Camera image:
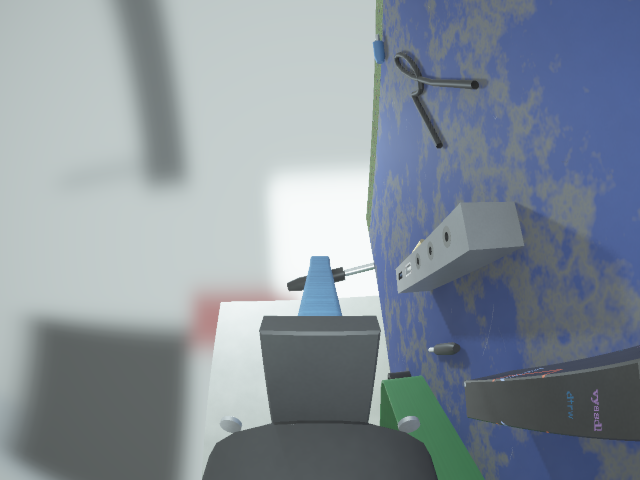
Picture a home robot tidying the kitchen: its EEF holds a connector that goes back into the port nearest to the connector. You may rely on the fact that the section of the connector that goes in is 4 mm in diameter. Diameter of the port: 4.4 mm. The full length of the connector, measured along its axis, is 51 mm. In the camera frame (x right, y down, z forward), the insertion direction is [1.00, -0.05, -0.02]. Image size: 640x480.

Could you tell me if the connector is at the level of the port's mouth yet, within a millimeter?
No
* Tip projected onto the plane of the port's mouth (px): [417, 262]
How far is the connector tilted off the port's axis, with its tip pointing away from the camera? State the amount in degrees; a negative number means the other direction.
-5
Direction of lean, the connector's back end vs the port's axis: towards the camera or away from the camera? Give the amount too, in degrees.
5 degrees away
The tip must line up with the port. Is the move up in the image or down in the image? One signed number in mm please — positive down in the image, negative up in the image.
-1
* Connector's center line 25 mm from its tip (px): [332, 276]
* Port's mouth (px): [417, 261]
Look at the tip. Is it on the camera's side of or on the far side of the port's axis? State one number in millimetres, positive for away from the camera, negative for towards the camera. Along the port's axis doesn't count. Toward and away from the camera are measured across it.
+1
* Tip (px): [374, 265]
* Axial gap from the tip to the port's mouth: 25 mm
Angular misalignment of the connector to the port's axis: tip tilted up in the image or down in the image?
Up
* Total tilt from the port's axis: 12 degrees
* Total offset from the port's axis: 1 mm
